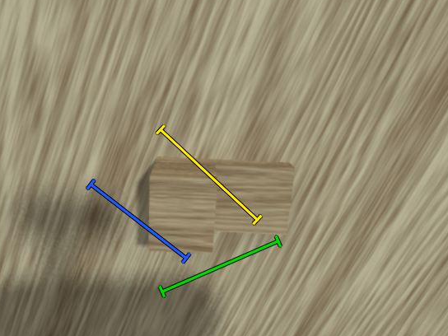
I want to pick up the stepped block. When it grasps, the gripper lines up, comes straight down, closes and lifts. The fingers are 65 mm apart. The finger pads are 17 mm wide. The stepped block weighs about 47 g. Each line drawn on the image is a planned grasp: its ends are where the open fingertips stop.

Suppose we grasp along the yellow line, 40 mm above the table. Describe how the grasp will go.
A finger catches its edge, and pushes it aside.
